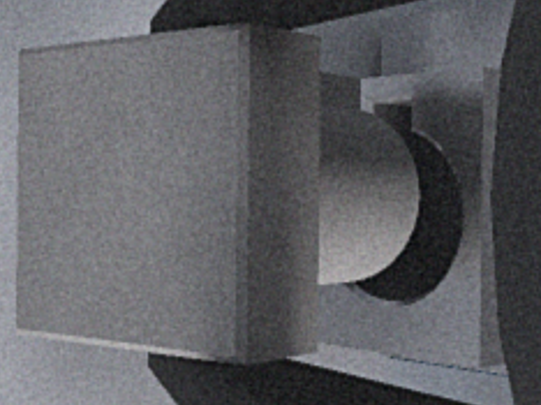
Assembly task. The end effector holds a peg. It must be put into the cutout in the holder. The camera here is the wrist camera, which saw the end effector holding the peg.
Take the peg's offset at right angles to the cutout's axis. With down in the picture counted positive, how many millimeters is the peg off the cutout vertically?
-3.3 mm

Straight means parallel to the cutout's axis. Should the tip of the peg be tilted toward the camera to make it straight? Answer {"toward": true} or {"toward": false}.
{"toward": true}

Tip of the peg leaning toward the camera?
No

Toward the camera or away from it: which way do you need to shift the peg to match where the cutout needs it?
Toward
